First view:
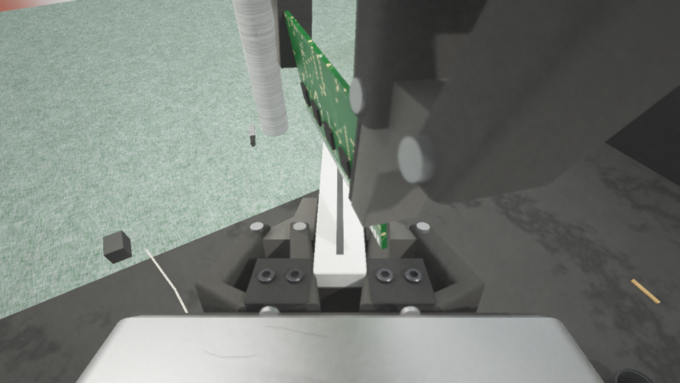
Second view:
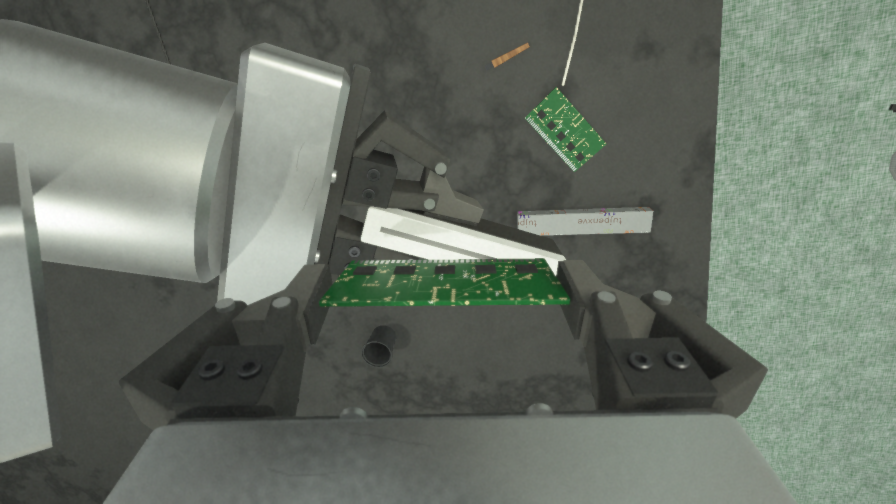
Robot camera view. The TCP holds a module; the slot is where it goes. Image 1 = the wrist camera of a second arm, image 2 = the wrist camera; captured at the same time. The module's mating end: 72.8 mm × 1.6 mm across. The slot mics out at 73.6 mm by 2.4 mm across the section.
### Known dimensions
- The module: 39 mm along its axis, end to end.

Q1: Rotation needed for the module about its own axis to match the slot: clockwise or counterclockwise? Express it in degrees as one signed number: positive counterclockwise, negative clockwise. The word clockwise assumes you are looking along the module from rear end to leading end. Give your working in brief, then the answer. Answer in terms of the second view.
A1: Across its leading end, its midline runs from (356, 262) to (540, 260)
Matched to the slot, that would run from (358, 233) to (534, 288)
So it's rolled about 19° counterclockwise
Answer: -19

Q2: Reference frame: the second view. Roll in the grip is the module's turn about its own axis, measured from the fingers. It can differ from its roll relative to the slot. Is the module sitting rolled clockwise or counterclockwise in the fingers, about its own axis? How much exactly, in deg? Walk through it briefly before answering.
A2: Across its leading end, its midline runs from (356, 262) to (540, 260)
Square in the fingers, that would run from (356, 261) to (540, 261)
So it's rolled about 1° counterclockwise
Answer: Counterclockwise, 1 degree

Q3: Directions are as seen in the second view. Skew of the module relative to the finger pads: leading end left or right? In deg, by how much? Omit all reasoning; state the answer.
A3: Right, 3 degrees

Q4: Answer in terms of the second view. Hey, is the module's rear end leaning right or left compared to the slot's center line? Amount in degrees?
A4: Left, 3 degrees

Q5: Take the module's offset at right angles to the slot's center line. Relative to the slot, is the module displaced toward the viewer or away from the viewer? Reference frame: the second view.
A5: Toward the viewer

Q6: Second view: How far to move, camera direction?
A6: 4.5 mm away from the camera.

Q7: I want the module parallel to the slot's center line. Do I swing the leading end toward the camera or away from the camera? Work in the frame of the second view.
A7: Toward

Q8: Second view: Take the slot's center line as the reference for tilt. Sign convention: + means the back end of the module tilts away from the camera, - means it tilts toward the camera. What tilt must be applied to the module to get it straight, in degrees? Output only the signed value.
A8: +10

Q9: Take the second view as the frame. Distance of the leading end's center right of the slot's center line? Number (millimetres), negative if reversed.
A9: -8.3

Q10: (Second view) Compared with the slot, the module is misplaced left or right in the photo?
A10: Left
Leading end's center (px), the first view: (338, 165)
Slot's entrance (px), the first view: (339, 179)
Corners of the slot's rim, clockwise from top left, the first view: (337, 132), (342, 132), (344, 252), (335, 252)
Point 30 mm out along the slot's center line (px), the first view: (339, 107)
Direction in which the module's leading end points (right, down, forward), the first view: [0.13, 0.67, 0.73]
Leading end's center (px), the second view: (447, 261)
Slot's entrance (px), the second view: (467, 253)
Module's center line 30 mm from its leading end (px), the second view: (444, 291)
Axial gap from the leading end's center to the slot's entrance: 13.5 mm
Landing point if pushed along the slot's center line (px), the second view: (446, 246)
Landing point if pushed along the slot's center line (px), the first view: (338, 195)

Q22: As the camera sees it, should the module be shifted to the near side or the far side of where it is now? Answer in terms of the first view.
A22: the far side

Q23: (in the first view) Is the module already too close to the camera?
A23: Yes
